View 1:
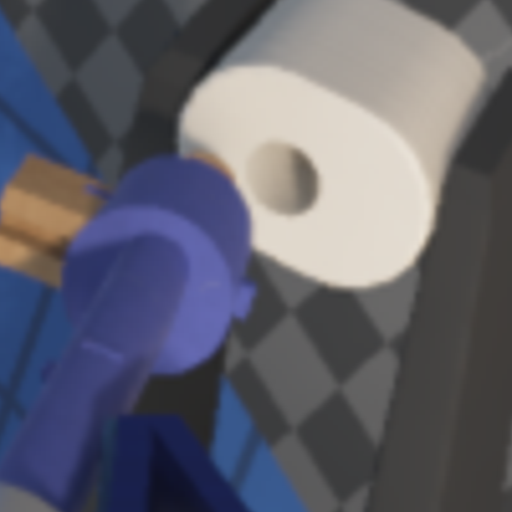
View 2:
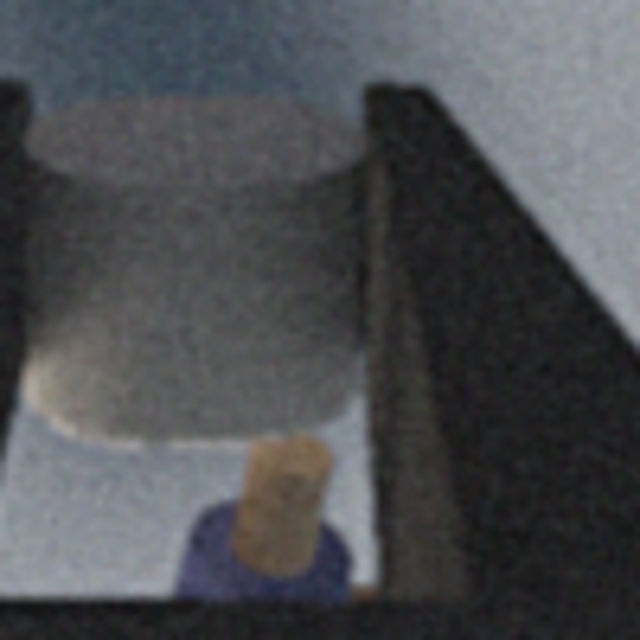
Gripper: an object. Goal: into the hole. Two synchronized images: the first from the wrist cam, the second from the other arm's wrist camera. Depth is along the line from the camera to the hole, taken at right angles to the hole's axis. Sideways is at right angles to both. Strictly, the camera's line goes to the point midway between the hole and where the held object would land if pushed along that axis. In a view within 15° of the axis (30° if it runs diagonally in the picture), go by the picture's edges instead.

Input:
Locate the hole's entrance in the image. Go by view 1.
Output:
[282, 178]
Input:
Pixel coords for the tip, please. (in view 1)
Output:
[203, 184]
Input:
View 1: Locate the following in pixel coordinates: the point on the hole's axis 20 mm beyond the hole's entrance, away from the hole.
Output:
[169, 320]
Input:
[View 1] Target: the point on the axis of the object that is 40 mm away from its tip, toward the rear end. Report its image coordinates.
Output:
[49, 473]
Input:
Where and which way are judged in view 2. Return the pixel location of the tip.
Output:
[293, 452]
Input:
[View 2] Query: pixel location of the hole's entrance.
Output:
[214, 395]
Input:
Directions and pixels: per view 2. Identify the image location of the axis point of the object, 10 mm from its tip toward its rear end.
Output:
[262, 586]
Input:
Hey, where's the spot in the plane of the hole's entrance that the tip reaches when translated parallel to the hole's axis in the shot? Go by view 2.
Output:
[295, 403]
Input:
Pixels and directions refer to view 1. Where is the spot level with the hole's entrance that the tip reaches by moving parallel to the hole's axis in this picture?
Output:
[220, 164]
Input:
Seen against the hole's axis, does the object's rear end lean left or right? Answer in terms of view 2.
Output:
left
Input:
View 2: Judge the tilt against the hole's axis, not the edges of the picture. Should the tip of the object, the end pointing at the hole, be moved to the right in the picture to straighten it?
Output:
No
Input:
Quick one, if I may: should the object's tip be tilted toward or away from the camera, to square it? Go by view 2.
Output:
Away
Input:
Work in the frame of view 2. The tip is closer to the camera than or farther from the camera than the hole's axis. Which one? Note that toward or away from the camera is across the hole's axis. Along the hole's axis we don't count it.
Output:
closer
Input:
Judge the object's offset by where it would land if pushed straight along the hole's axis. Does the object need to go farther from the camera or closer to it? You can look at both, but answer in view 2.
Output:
Farther from the camera, by 0.8 mm.
